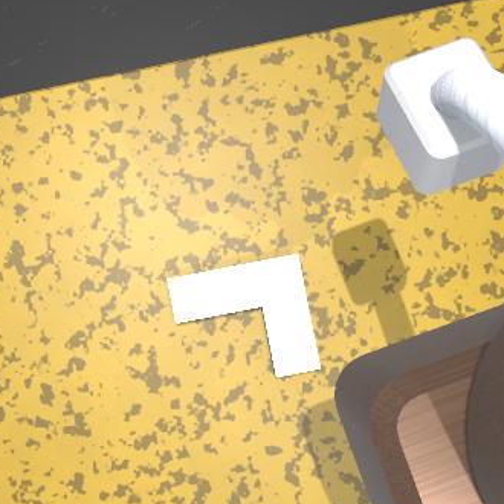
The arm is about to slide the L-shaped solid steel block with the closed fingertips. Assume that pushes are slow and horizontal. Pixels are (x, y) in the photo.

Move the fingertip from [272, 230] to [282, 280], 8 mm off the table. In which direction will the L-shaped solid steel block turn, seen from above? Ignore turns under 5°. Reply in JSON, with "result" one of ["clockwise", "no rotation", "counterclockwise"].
{"result": "clockwise"}
